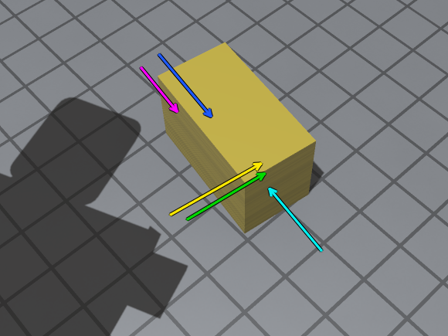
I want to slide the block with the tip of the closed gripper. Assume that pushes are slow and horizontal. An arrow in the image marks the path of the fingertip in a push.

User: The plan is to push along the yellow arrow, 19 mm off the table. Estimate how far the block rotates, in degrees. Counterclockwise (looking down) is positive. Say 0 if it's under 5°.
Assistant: 30
